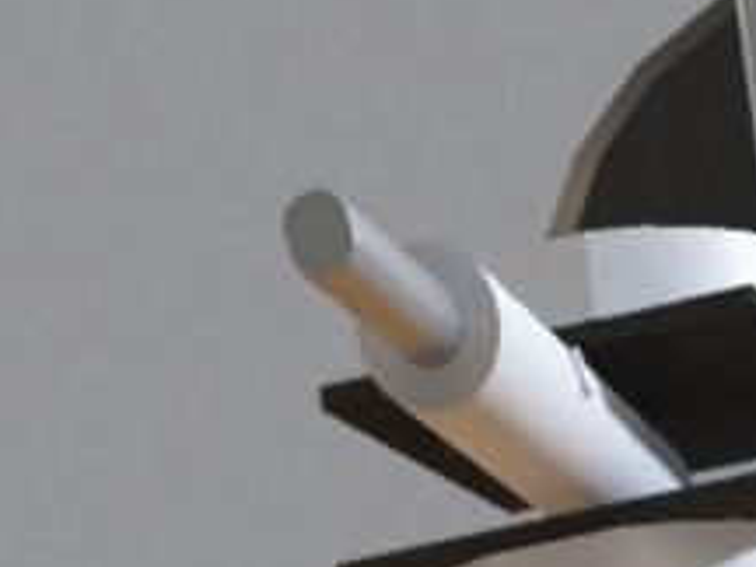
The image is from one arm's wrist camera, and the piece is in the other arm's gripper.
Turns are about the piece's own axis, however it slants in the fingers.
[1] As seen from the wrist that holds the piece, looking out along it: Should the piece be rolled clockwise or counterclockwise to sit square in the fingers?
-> Counterclockwise
